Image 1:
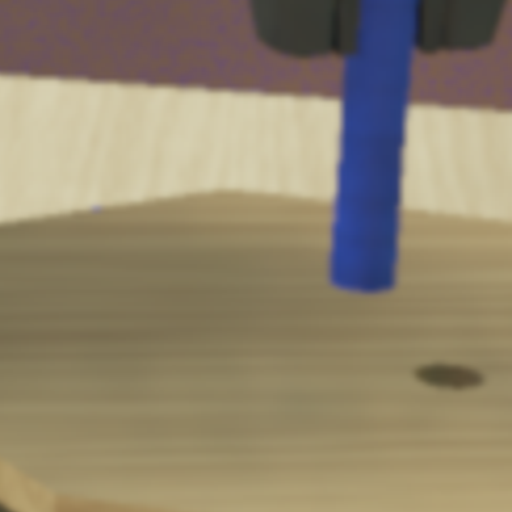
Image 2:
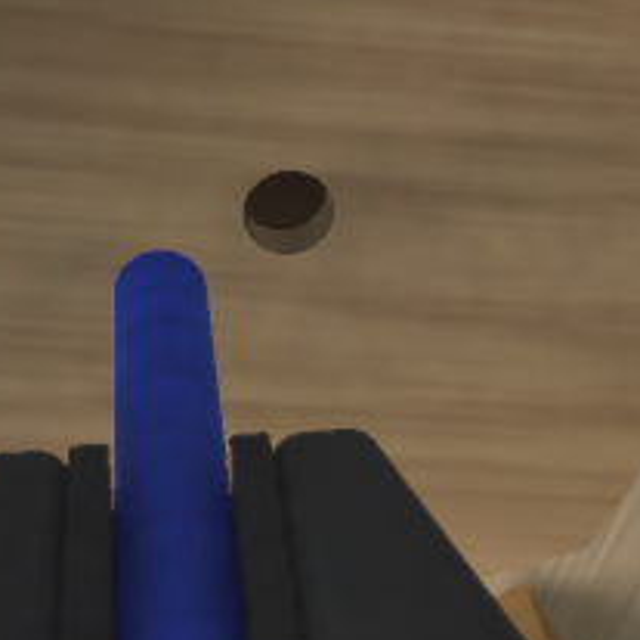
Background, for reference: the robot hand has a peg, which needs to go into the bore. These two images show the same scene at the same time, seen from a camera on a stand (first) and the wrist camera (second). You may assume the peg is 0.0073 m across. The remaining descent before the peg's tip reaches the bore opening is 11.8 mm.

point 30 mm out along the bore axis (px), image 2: [338, 414]
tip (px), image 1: [362, 281]
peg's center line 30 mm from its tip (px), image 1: [381, 17]
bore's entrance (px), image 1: [449, 376]
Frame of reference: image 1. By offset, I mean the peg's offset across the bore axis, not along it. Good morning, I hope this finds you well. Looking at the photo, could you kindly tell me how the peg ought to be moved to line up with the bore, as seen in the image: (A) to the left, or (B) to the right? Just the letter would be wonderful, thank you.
B
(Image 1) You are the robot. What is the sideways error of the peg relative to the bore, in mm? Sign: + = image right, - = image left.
-10.2 mm
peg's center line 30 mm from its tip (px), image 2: [175, 545]
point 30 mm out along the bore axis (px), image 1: [469, 117]
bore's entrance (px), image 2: [288, 212]
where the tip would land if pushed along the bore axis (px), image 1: [354, 383]
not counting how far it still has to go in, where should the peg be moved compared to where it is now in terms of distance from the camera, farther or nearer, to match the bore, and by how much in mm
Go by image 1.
farther, 5.2 mm
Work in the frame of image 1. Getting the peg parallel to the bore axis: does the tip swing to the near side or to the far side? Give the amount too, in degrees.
0 degrees
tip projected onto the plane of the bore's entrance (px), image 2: [156, 223]
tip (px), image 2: [160, 292]
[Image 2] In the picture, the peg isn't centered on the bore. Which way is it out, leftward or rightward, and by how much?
Leftward, 11.4 mm
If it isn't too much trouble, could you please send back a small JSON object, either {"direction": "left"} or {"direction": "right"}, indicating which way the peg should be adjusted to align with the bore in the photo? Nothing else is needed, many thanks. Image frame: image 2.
{"direction": "right"}
